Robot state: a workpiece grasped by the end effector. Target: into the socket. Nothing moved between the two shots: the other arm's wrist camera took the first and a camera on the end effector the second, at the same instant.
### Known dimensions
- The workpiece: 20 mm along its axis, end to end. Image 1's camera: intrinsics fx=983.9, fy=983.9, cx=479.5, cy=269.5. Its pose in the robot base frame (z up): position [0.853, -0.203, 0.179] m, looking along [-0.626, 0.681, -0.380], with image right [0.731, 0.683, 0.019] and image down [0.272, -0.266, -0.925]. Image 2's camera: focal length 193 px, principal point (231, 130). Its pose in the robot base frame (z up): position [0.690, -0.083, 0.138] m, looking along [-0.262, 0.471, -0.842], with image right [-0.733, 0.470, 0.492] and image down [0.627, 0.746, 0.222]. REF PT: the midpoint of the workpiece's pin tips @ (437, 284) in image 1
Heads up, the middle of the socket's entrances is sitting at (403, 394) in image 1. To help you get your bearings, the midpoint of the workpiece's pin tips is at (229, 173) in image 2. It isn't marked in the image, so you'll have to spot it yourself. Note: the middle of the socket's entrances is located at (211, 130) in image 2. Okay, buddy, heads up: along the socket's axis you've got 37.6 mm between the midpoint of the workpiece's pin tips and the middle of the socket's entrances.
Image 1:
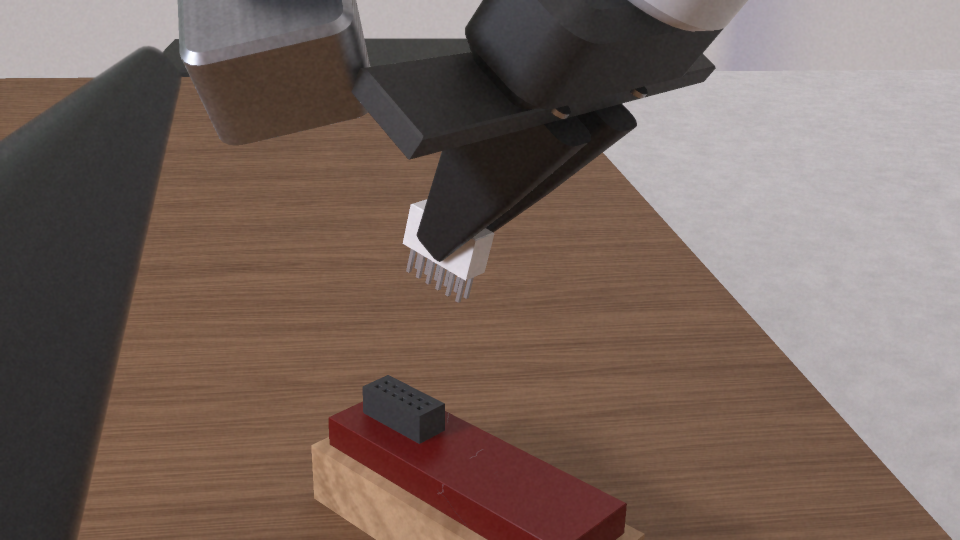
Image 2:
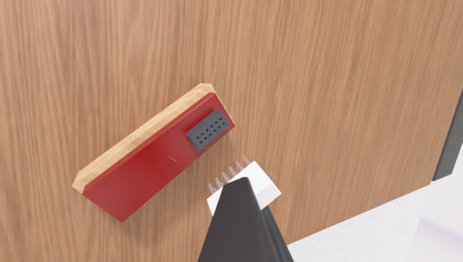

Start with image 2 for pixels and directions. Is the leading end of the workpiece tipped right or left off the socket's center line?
right
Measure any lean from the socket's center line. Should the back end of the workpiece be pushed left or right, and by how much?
Right, 9°
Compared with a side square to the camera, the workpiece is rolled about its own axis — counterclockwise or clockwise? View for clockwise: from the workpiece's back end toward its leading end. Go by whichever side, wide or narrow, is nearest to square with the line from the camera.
counterclockwise
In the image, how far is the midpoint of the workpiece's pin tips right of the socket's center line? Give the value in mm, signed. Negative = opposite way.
-8.8
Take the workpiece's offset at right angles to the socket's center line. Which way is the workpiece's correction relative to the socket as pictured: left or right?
Right
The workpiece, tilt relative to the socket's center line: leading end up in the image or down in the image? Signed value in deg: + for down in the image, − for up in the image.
-10
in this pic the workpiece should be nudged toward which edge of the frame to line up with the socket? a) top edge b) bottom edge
a
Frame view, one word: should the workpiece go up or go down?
up
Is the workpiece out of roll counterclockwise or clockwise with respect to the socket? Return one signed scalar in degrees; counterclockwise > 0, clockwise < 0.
+6
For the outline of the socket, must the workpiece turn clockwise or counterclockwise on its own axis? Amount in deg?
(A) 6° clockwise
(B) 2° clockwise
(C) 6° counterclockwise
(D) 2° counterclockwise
A
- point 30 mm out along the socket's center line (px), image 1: (401, 299)
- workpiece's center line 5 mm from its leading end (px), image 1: (440, 268)
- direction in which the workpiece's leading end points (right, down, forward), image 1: [-0.22, 0.86, 0.47]
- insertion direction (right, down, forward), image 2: [-0.49, -0.22, 0.84]
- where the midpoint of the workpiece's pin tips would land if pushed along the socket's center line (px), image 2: (197, 146)
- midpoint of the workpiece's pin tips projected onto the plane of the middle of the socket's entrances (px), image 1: (436, 406)
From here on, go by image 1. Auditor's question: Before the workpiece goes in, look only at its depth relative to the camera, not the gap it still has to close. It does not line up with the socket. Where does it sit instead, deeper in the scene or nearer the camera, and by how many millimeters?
Nearer the camera, 7.1 mm
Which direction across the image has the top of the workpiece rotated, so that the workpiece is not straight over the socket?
Right
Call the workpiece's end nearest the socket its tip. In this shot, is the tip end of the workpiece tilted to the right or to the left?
It's tilted to the left.
